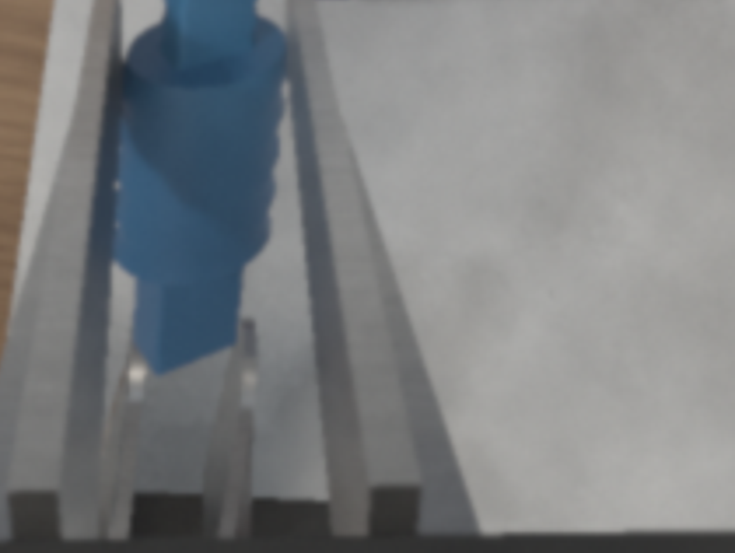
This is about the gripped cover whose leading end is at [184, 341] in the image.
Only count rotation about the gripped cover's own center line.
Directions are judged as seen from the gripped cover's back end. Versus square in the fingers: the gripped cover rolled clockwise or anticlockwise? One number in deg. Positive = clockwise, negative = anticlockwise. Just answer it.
-28.8

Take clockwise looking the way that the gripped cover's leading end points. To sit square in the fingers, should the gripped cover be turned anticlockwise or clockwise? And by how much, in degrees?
Clockwise, 28.8 deg
